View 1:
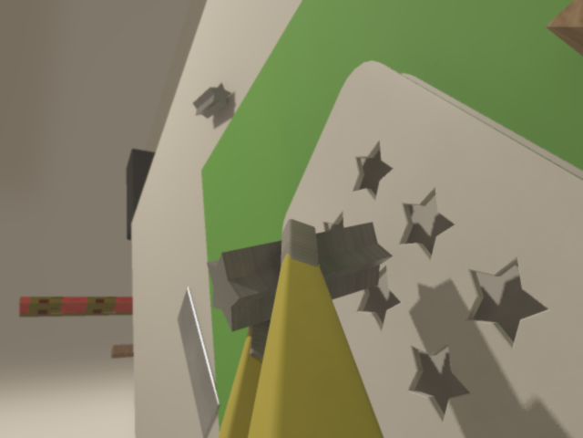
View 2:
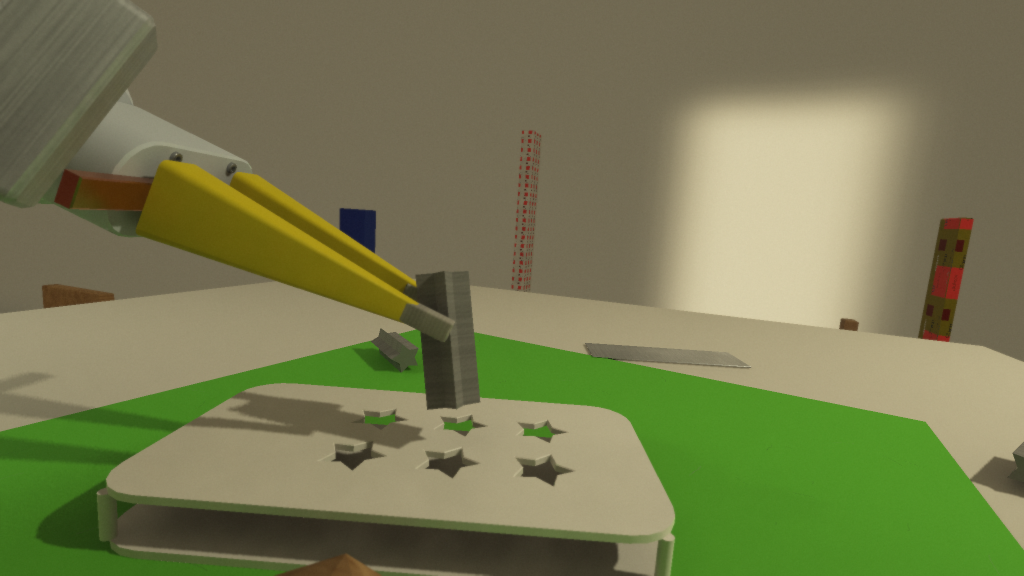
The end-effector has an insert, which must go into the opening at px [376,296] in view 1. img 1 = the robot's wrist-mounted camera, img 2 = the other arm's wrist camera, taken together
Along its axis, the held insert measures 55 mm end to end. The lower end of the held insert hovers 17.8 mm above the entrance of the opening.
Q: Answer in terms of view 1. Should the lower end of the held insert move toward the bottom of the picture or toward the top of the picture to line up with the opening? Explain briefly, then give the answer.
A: Leading end at (368, 252), opening at (376, 296)
Gap along the axis ≈ 17.8 mm
Pushed straight in, it lands at (404, 255)
Its miss has a component of 42.5 px toward the top of the picture
Scale that way ≈ 2.62 px/mm
Offset = 42.5 / 2.62 = 16.2 mm
Final answer: down
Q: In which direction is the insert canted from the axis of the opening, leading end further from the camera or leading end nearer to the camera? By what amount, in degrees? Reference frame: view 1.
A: 0 deg
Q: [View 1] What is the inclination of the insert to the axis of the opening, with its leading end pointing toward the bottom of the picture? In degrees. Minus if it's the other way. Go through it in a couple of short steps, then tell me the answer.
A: Leading end at (368, 252)
50 mm back along its center line: (238, 285)
If it were straight, that would be at (235, 242)
The difference has a component of 42.9 px toward the bottom of the picture
At about 3.52 px/mm, that's 42.9 / 3.52 = 12.2 mm
Its tail end leans asin(12.2 / 50) = 14° that way, so its leading end points toward the top of the picture
Final answer: -14
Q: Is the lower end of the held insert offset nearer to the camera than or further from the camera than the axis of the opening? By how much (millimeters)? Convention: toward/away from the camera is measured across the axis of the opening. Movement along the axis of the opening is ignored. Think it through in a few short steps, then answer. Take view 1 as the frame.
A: View 1: leading end at (368, 252), opening at (376, 296)
View 2: leading end at (452, 404), opening at (459, 423)
Let g be the gap along the axis, d the offset away from view 1's camera, and s the offset downward in view 1
s ≈ -16.2 mm
In view 1 it looks 2.2 mm out along the axis: 0.74 g + 0.67 d + 0.04 s = 2.2
In view 2 it looks -3.2 mm across the axis (right is positive): 0.82 d - 0.57 s = -3.2
Solving: g = 17.6 mm, d = -15.2 mm
Final answer: 15.2 mm nearer
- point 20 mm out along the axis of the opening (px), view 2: (461, 382)
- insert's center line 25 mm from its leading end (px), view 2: (447, 345)
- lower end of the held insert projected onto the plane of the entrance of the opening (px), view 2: (450, 444)
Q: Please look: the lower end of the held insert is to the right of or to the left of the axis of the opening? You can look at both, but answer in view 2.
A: left
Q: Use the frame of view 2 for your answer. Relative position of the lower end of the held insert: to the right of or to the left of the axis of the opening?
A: left
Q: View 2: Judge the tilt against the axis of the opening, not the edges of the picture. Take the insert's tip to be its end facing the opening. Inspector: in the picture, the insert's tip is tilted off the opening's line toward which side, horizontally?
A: Right
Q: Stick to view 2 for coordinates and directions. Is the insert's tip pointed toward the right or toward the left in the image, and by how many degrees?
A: Toward the right, 8°
